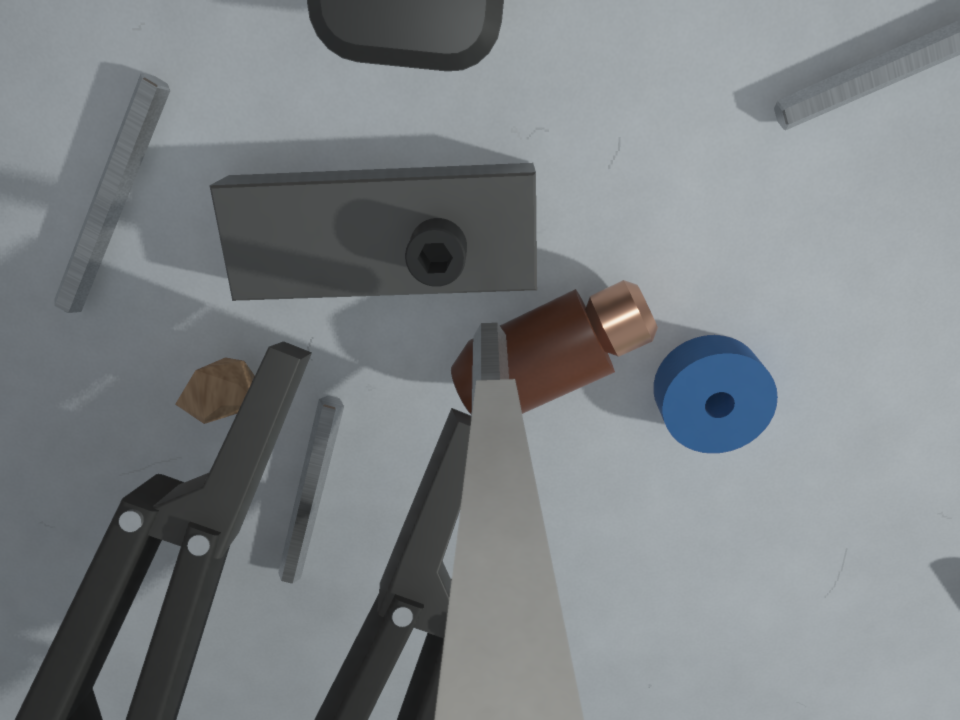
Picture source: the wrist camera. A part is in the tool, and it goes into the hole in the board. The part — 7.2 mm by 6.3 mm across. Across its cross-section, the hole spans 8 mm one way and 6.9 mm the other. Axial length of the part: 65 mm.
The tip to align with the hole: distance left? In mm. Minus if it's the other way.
+14.1
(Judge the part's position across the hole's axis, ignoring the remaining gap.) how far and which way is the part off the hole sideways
14.1 mm right
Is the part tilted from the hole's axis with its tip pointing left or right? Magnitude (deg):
1° left
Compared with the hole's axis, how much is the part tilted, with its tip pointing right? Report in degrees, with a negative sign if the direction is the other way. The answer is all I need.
-1
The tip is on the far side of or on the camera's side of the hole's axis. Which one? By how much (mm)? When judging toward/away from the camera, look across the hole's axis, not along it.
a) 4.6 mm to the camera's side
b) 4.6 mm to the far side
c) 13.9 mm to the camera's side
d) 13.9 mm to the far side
d
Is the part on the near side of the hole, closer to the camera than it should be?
No
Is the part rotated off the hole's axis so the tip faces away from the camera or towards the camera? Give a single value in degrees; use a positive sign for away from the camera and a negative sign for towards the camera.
-2
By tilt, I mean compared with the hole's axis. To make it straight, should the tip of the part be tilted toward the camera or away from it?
The tip should be tilted 2° away from the camera.
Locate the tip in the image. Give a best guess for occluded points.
(489, 334)
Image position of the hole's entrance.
(435, 258)
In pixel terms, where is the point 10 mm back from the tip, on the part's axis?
(490, 355)
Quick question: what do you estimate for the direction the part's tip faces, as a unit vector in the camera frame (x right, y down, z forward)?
[0.00, -0.46, 0.89]
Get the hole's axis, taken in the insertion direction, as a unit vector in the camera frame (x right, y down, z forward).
[0.02, -0.42, 0.91]
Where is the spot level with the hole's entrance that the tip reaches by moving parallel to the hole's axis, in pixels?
(489, 324)
